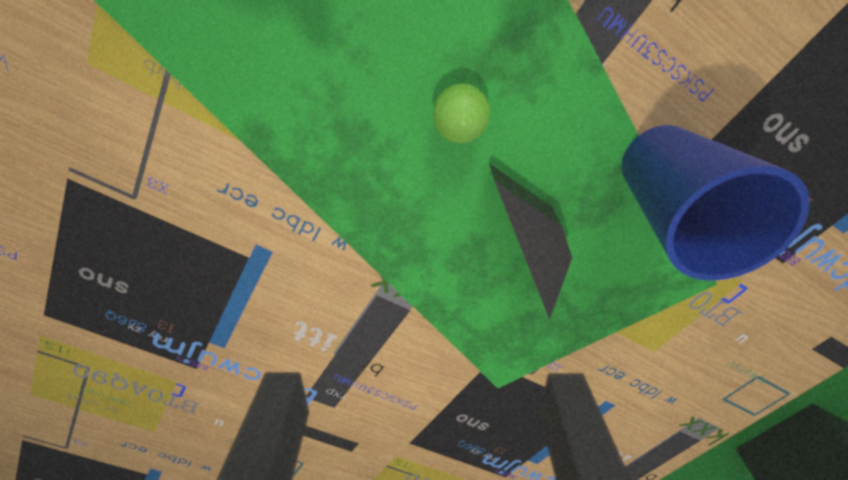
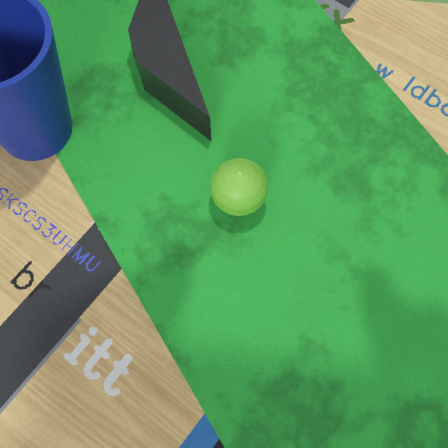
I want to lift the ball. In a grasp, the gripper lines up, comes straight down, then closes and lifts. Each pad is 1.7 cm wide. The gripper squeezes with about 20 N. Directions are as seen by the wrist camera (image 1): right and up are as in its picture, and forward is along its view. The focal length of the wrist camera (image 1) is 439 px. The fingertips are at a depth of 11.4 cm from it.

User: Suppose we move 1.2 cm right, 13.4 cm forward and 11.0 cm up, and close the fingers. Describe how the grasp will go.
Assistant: It's held firmly, and lifts cleanly.

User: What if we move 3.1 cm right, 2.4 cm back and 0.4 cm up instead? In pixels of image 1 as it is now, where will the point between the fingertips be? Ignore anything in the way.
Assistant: (576, 417)

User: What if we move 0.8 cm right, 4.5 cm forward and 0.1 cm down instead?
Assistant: (445, 353)

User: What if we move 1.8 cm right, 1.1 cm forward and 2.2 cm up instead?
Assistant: (488, 303)

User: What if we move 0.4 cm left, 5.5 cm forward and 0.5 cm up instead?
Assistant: (414, 330)

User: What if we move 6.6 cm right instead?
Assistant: (675, 395)

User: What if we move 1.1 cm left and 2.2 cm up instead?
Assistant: (380, 308)

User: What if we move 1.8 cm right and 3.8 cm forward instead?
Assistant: (474, 355)

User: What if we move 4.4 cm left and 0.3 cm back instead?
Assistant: (251, 398)
